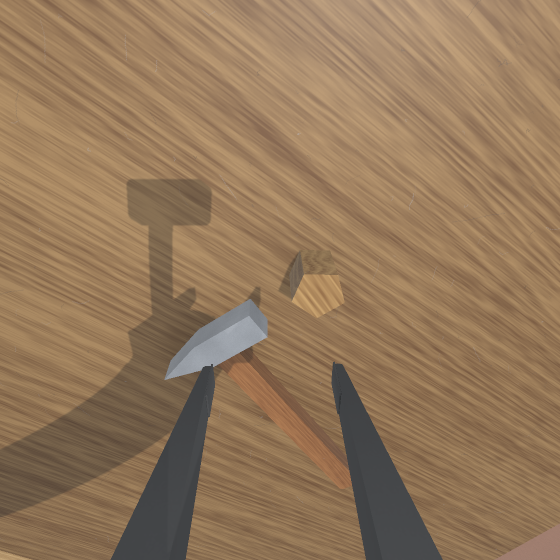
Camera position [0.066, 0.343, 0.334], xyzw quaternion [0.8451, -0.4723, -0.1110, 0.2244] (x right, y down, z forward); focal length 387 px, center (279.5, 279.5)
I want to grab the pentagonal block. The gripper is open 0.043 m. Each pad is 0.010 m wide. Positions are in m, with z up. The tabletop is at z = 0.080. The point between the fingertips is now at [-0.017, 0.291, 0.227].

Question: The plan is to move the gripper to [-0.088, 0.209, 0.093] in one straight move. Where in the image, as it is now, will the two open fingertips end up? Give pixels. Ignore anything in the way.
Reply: [286, 354] and [339, 353]

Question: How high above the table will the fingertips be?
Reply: 0.013 m

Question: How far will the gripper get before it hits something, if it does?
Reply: All the way
